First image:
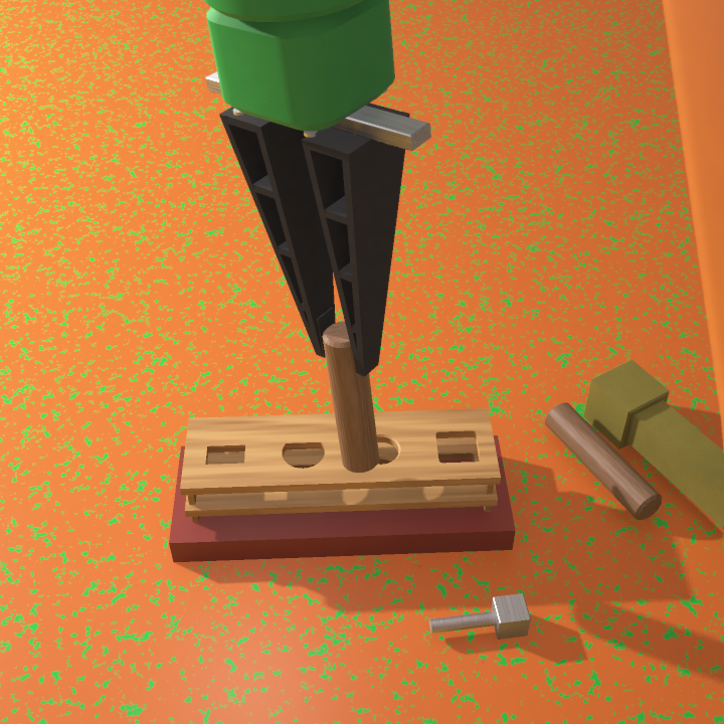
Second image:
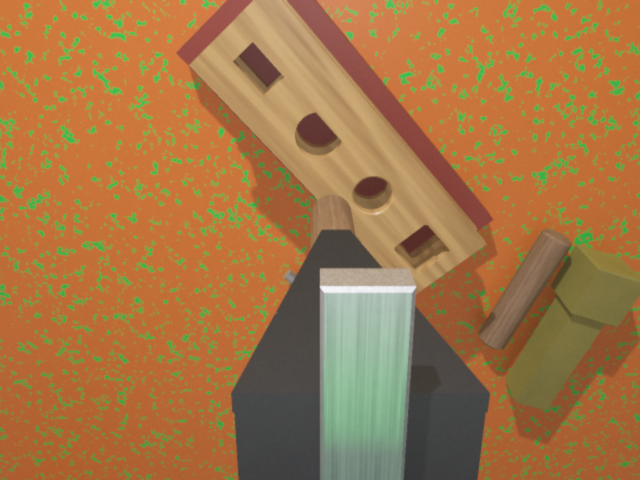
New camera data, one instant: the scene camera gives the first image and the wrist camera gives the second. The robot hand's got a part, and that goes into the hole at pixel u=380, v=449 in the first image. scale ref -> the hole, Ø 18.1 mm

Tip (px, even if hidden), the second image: [331, 212]
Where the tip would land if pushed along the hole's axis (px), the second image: [330, 203]
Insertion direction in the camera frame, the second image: [-0.01, -0.45, 0.89]

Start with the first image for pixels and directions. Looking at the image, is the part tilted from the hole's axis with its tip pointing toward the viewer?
Yes

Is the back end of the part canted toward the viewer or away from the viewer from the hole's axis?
Away

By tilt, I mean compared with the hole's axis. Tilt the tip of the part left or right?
Left

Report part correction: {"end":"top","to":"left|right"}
{"end":"top","to":"right"}
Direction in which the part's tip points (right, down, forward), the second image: [0.00, -0.35, 0.94]
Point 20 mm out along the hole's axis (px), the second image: [377, 213]
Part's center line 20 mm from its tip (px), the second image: [332, 226]
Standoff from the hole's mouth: 11.2 mm
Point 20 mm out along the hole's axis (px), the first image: [380, 421]

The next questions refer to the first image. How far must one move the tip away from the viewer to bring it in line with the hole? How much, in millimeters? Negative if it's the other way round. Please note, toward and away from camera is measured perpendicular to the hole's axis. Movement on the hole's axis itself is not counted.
+17.6

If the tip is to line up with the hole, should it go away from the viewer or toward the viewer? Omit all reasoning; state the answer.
Away
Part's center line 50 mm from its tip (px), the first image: [349, 382]
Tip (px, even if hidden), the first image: [361, 461]
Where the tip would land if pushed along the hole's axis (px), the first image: [361, 476]
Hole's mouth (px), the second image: [372, 195]
